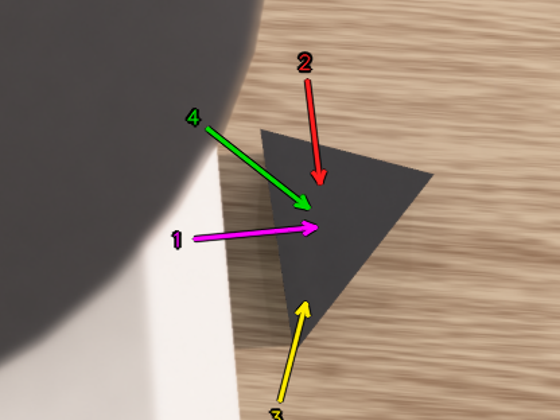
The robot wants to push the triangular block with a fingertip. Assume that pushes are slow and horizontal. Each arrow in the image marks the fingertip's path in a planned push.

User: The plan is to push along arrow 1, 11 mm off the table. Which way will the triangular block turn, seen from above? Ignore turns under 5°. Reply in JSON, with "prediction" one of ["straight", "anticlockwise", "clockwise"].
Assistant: {"prediction": "straight"}
